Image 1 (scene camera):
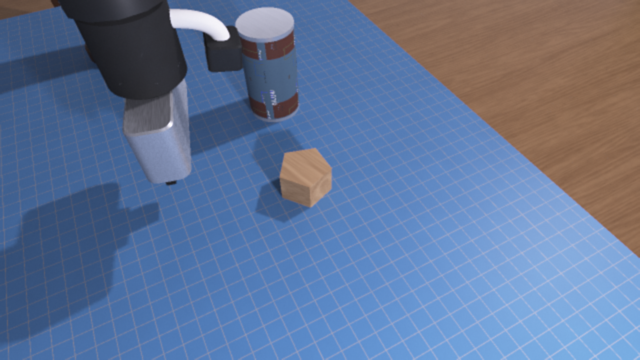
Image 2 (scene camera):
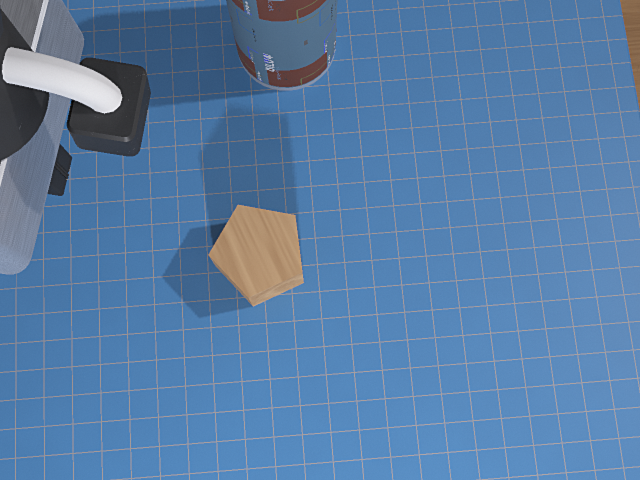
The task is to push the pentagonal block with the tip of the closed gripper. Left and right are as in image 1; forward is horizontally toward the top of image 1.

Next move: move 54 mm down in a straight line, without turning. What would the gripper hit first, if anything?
The table
